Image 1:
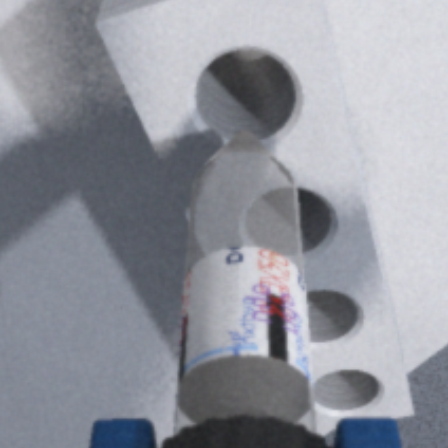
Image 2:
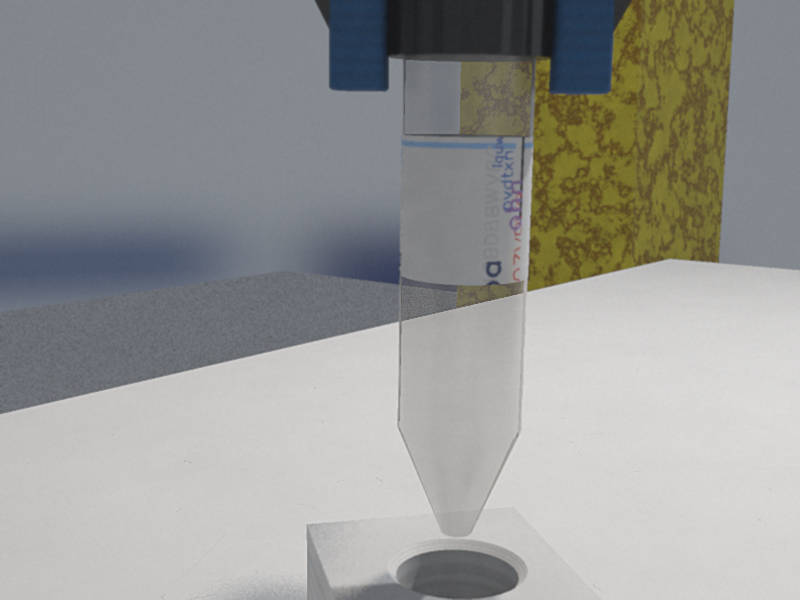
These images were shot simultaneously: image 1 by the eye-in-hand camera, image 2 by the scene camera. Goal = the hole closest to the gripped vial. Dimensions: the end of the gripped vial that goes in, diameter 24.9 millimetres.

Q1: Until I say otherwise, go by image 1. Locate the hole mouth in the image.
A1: (245, 102)

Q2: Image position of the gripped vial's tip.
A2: (243, 141)

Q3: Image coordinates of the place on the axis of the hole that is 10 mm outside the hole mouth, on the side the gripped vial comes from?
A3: (245, 123)

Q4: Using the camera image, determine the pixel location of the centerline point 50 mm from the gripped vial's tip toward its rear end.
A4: (244, 280)

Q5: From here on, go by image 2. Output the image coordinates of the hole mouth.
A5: (457, 566)

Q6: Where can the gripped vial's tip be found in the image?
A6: (456, 531)

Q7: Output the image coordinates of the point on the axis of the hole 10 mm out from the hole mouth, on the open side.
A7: (458, 522)

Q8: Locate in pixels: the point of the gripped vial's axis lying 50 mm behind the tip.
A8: (462, 291)

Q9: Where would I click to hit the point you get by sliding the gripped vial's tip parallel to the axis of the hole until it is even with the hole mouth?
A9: (455, 577)

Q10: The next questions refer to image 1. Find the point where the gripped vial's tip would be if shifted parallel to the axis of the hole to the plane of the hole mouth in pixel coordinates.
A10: (244, 119)

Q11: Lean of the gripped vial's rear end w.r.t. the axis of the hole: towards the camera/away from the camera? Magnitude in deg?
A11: away, 1°

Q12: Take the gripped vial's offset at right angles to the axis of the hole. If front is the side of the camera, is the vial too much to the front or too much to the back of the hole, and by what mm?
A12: Too much to the back, 5 mm.

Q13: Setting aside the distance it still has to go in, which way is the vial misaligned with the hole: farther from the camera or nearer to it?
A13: Farther

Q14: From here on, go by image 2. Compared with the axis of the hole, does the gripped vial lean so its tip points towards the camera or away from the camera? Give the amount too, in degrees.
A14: away, 1°

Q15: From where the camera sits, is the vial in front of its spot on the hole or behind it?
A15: in front
